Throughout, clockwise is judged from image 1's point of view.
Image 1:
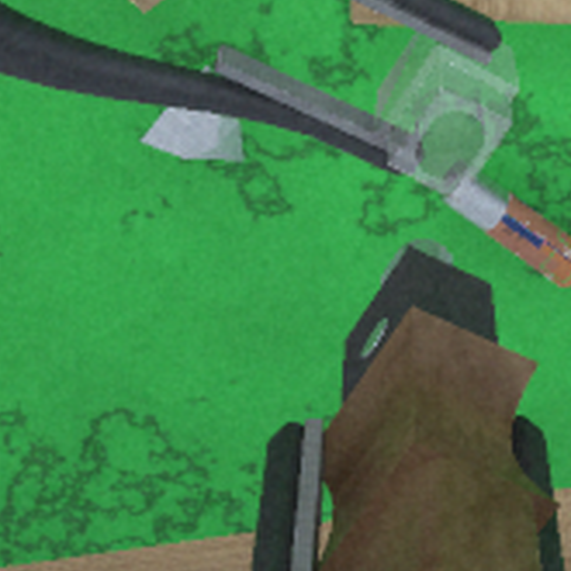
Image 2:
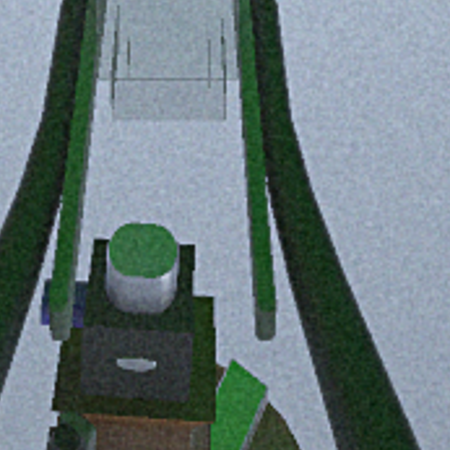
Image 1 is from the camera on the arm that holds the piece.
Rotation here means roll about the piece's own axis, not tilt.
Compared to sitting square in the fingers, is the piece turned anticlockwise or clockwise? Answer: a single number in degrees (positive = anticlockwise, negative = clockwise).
-31
